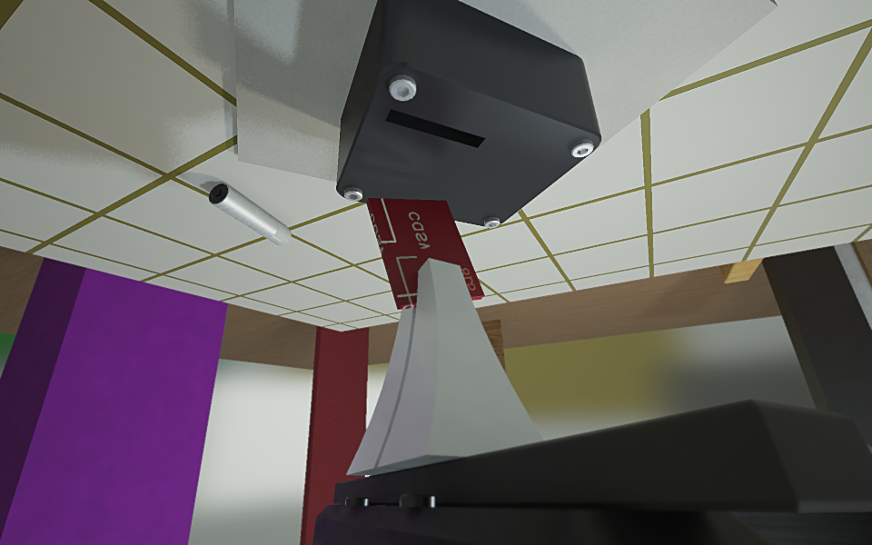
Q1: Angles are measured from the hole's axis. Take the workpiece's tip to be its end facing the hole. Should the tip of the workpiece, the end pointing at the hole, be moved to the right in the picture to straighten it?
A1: Yes
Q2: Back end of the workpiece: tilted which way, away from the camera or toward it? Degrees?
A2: Toward the camera, 5°
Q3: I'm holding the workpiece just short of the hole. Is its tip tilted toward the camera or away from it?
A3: Away from the camera.
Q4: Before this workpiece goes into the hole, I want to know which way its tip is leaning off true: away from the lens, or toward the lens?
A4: Away from the lens
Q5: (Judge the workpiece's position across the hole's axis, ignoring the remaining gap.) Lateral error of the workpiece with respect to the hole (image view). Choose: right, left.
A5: Left
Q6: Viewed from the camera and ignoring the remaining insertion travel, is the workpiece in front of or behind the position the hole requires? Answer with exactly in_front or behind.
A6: behind
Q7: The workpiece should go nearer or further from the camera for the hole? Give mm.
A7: Nearer, 16 mm.
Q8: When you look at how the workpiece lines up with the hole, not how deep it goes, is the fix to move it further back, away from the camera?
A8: No
